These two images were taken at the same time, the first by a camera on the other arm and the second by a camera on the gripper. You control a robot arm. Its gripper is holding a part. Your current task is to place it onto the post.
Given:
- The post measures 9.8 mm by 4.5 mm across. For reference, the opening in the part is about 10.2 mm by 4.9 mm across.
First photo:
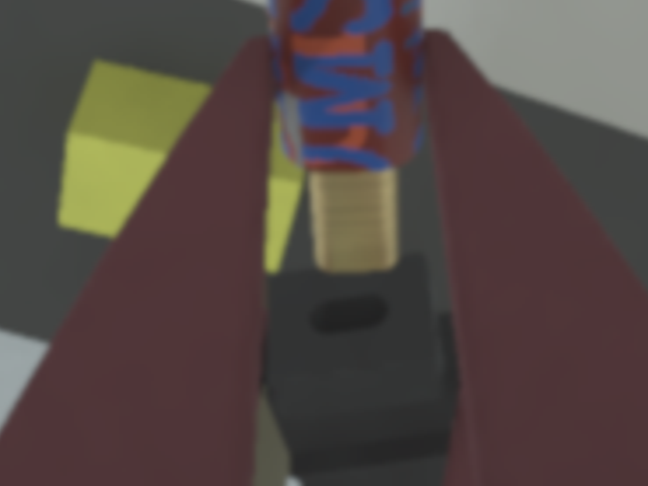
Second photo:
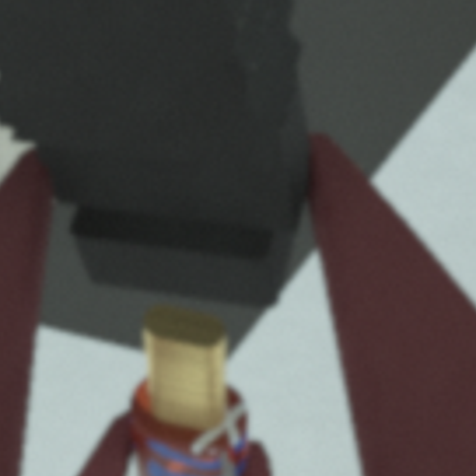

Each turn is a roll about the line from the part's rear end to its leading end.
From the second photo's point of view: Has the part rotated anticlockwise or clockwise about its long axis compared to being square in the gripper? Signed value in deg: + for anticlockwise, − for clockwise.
-17

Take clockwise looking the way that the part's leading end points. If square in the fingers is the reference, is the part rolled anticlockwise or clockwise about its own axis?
clockwise

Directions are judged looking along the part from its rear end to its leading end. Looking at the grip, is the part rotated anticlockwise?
no
